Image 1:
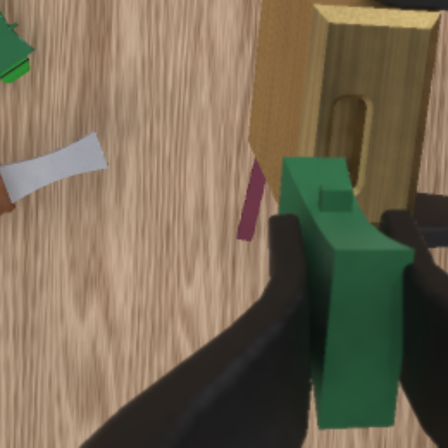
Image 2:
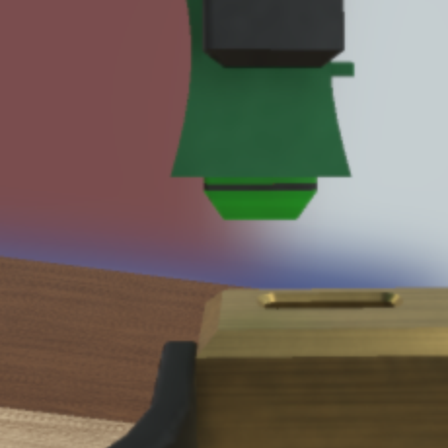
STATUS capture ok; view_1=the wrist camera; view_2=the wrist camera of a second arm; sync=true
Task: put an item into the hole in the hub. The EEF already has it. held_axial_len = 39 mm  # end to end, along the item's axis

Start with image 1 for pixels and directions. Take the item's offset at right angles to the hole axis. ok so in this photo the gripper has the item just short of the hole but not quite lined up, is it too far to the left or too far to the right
too far to the left
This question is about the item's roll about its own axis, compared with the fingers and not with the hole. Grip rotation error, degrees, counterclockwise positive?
-6°
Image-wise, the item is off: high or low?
Low
